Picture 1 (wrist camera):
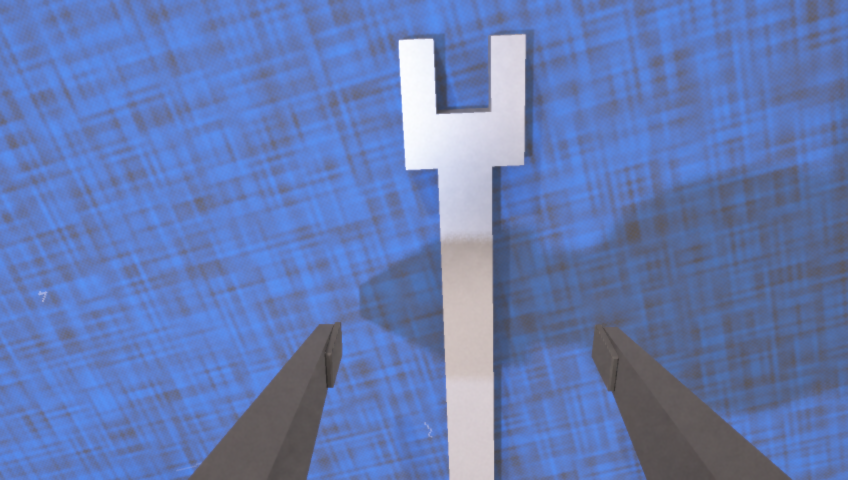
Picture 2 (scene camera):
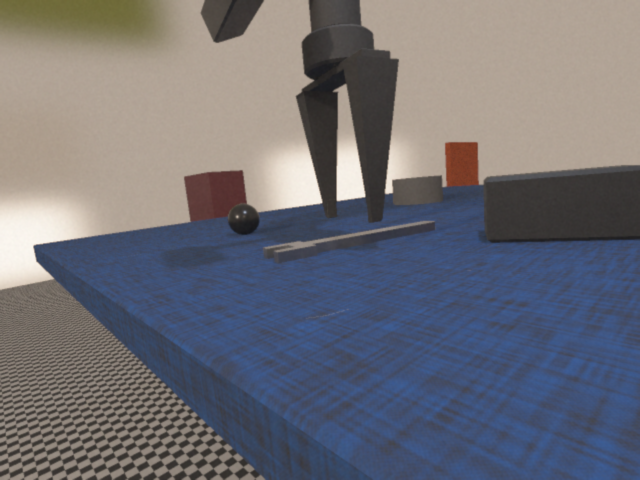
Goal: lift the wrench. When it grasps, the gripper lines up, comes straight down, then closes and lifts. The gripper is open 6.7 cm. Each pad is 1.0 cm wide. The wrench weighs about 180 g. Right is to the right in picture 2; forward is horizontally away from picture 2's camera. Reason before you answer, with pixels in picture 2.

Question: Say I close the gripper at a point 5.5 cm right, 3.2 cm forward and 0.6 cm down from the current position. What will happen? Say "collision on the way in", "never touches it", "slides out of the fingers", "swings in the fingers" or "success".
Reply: Open fingertips: [385, 215] and [432, 218]
Their height above the table: 1.6 cm
Way in: clear.
Between the pads: nothing. They close 0.8 cm short of it.
Answer: never touches it
